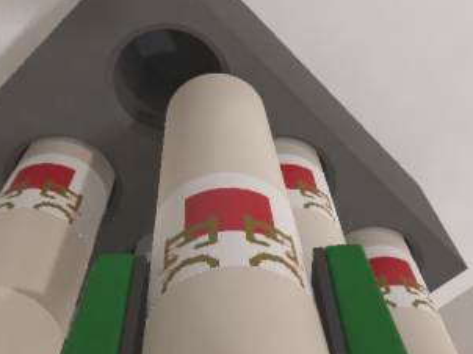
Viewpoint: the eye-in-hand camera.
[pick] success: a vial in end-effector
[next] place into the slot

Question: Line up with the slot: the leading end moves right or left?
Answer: left

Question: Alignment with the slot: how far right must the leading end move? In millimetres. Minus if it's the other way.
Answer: -12.9

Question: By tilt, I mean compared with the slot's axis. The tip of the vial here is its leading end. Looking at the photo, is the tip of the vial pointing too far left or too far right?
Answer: It's pointing too far left.

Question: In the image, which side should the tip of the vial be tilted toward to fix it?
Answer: Right

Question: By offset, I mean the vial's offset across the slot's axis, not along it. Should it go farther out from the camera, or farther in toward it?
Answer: Farther in toward the camera, 7.3 mm.

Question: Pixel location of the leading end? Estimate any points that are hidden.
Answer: [215, 118]

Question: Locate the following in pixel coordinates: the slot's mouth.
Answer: [168, 85]

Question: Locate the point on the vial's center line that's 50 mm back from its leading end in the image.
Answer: [225, 236]

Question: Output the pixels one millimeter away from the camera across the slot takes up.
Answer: 3.7

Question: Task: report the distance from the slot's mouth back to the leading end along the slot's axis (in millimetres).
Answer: 0.6 mm

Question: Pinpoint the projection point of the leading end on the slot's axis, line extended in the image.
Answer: [167, 86]

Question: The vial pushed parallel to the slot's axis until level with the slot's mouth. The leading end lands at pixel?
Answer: [215, 117]
